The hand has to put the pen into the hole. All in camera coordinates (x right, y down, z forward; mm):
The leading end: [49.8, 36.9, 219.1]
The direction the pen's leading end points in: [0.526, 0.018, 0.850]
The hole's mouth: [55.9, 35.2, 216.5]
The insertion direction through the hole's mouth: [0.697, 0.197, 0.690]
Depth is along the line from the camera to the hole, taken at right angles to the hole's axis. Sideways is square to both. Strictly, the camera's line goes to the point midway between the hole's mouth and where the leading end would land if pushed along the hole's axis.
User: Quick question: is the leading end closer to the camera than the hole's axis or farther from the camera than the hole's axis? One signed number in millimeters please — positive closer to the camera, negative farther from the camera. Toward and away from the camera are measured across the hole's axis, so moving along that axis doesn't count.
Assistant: -6.2

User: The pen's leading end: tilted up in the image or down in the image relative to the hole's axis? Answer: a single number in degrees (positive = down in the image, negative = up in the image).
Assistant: -10

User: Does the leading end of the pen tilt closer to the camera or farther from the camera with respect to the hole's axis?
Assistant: farther
